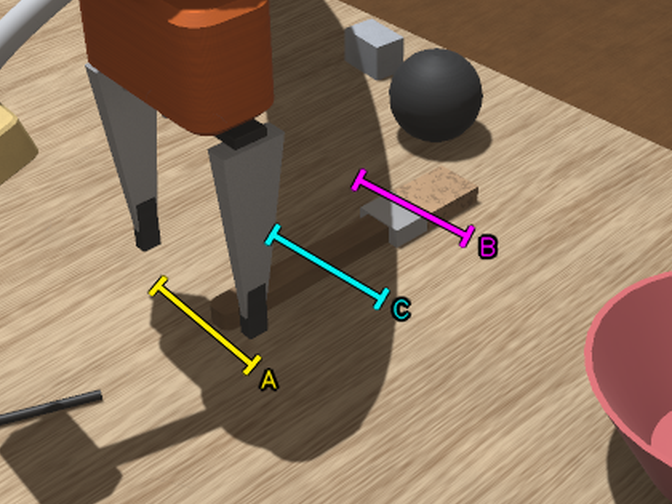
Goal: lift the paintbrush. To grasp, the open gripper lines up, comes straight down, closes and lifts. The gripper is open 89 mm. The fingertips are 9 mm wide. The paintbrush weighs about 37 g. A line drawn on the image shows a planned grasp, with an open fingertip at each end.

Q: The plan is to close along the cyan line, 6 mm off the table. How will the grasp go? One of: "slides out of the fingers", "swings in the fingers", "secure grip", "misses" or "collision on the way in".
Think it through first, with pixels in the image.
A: Open fingertips: [272, 234] and [381, 298]
Way in: clear.
The fingers overlap it by 6 mm from their tips.
Width at the pads: 17 mm
Once gripped, the pads press on it head-on.
Weight: about 37 g
Center of mass: [363, 236], 36 mm horizontally from the middle of where it's gripped
The pads can hold that.
Answer: secure grip
